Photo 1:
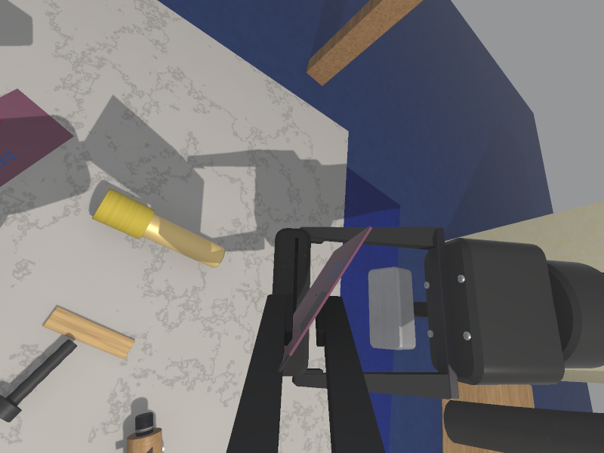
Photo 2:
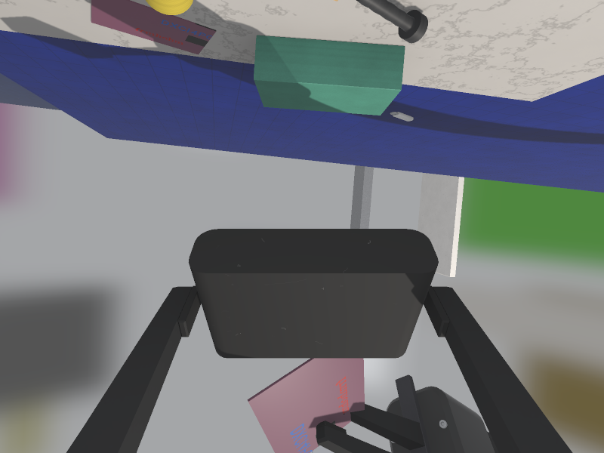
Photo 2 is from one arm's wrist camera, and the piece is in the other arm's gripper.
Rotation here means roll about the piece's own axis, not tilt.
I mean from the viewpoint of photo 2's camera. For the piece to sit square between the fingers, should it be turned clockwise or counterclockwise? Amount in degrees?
31.7° clockwise
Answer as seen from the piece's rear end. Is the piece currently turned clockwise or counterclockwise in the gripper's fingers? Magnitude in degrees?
31.7° clockwise
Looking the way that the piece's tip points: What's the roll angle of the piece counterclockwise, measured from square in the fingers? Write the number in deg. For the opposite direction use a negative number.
-31.7
